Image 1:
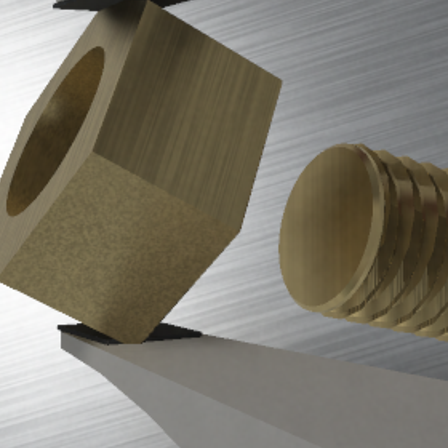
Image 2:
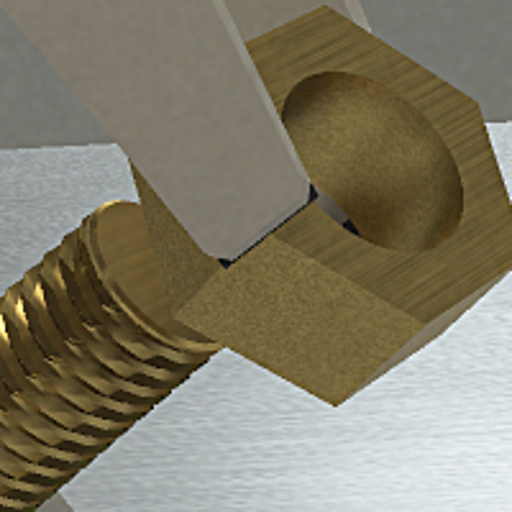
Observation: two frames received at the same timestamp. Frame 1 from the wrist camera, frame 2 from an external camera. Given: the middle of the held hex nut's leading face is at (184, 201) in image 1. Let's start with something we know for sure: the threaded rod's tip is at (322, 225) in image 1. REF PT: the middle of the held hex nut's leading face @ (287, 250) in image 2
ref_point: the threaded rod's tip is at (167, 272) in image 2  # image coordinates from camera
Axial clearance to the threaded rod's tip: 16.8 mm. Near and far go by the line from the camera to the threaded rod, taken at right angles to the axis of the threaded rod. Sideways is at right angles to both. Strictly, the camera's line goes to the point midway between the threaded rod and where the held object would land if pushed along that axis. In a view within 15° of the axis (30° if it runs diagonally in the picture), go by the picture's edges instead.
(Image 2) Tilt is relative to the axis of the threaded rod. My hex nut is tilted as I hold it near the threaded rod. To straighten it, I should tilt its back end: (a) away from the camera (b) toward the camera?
a
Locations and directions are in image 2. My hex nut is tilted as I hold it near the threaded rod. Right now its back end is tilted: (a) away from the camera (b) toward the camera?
b
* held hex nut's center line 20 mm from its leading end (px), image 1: (56, 132)
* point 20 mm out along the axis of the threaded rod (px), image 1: (191, 194)
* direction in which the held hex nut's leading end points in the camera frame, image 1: [0.84, 0.45, 0.29]
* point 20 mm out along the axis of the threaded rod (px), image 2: (271, 179)
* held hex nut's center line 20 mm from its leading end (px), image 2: (372, 162)
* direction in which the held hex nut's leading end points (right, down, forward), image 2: [-0.64, 0.43, 0.63]
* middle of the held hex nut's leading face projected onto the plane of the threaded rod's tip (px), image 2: (198, 327)
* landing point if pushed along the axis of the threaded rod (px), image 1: (289, 226)
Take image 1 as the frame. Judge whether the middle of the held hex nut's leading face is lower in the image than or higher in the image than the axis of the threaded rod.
lower
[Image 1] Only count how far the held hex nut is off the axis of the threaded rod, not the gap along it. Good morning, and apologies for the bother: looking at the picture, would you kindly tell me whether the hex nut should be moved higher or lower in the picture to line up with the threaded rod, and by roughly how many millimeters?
Higher, by 1.1 mm
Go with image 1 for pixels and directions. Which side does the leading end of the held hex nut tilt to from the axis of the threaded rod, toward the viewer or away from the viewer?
toward
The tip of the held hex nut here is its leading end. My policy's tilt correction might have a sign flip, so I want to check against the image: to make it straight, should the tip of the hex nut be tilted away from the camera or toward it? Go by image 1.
The tip should be tilted away from the camera.
